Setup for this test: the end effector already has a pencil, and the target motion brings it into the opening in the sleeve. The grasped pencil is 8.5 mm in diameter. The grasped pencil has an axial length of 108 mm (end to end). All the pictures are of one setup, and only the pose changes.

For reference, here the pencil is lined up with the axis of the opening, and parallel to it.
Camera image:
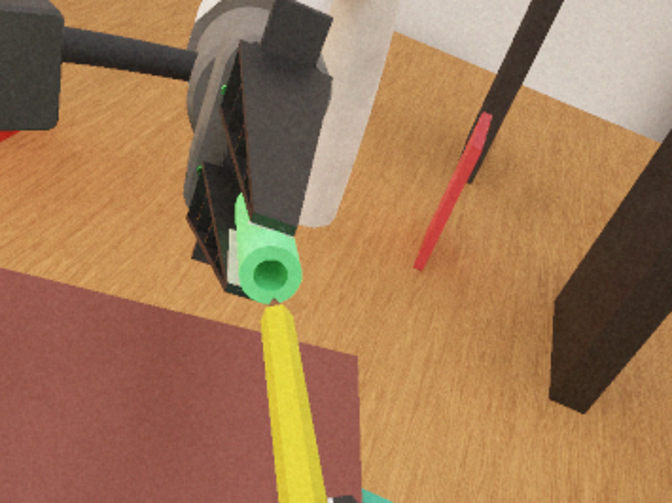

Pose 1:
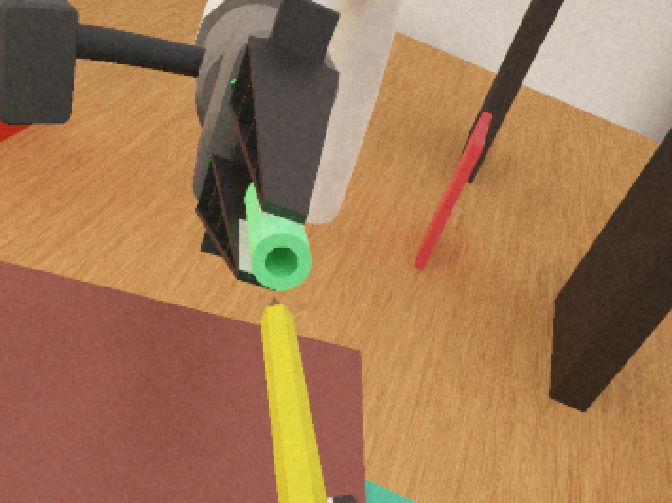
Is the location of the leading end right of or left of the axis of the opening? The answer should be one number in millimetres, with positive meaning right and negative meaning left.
-3.8

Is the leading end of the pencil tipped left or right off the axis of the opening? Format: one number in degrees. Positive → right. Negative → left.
0.0

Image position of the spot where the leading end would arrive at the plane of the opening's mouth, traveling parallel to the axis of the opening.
[269, 264]

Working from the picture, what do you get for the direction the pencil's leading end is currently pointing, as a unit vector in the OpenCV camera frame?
[-0.09, -0.57, 0.81]

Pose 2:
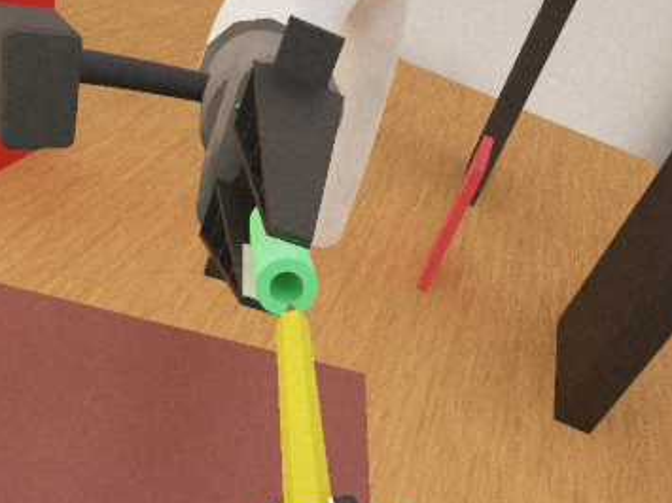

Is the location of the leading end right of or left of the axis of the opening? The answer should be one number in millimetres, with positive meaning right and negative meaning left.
0.2

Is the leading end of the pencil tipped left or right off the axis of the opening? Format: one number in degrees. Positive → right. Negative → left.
2.5

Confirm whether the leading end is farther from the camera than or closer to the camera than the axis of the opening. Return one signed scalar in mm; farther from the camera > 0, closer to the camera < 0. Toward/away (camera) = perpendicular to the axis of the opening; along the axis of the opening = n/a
-1.4

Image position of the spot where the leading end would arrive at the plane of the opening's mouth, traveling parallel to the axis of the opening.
[286, 283]

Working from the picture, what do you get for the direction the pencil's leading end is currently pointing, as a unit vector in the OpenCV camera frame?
[-0.05, -0.56, 0.83]

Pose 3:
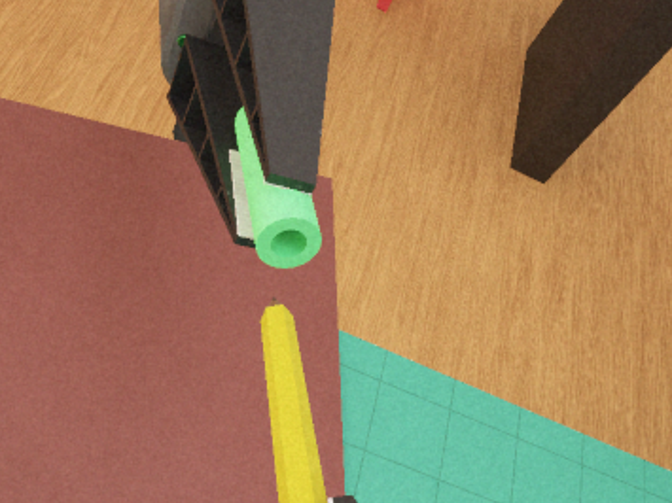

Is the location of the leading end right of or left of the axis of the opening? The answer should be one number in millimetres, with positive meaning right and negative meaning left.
-6.9

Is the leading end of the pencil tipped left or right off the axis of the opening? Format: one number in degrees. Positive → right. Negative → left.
0.5

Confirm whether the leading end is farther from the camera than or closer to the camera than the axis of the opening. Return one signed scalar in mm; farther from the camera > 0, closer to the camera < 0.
6.2

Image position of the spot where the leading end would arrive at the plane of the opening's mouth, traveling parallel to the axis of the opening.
[267, 264]

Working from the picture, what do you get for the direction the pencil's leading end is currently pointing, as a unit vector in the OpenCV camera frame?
[-0.09, -0.57, 0.81]

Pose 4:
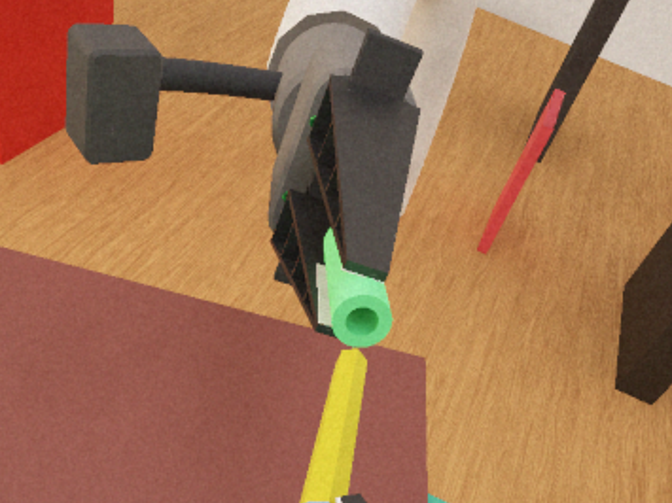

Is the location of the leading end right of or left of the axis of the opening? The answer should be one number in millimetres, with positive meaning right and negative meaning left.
-3.4

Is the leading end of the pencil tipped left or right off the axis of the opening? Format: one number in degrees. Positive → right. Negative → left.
6.8

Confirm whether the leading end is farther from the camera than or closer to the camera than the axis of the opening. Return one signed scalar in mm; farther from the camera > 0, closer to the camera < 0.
-1.2

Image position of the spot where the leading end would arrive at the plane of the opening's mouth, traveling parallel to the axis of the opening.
[350, 320]

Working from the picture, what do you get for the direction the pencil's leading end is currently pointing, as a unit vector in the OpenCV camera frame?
[0.14, -0.42, 0.90]

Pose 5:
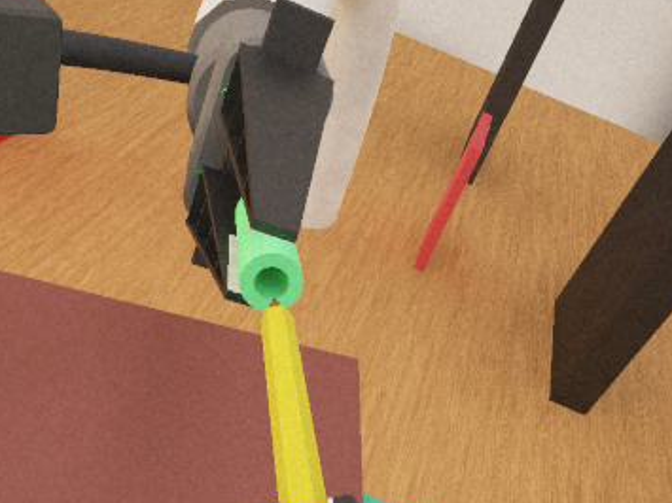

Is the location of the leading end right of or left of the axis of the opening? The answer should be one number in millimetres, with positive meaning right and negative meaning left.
0.0

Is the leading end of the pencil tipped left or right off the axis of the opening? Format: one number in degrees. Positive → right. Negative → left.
0.0

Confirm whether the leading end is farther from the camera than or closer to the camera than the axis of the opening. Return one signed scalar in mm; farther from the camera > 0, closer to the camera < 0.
-0.3

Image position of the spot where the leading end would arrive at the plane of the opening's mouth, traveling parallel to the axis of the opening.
[271, 282]

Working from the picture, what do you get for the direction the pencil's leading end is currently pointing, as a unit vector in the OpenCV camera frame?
[-0.09, -0.57, 0.81]

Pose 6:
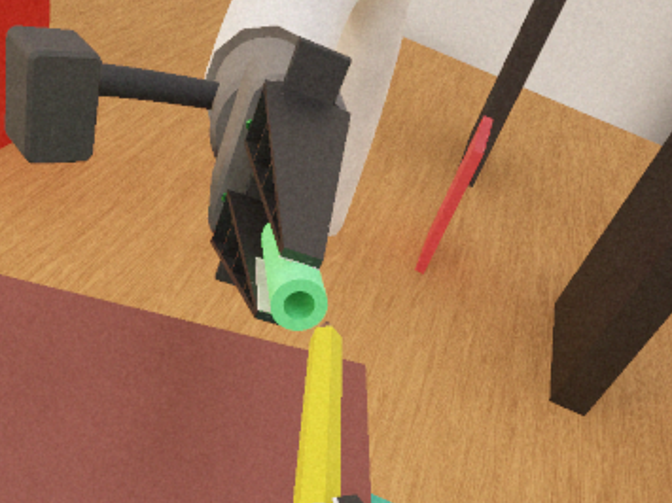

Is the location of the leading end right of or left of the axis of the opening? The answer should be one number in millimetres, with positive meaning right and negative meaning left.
6.8

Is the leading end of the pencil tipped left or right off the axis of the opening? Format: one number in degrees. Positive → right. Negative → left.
7.4

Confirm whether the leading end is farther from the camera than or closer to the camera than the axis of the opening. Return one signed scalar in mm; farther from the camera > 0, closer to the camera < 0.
-6.9

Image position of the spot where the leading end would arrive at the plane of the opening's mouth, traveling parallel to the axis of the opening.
[315, 281]

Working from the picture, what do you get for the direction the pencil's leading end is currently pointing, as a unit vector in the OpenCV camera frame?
[0.06, -0.50, 0.86]

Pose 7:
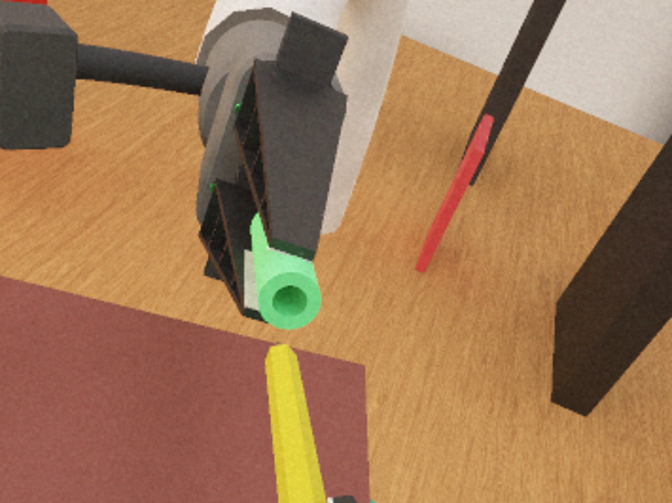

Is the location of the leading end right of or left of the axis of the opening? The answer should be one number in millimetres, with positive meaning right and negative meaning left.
-5.0

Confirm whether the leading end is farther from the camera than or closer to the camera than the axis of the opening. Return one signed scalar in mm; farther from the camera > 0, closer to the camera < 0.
7.4

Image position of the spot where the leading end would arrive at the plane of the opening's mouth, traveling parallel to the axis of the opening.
[276, 326]

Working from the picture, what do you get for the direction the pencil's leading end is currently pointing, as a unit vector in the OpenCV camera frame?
[-0.08, -0.44, 0.89]
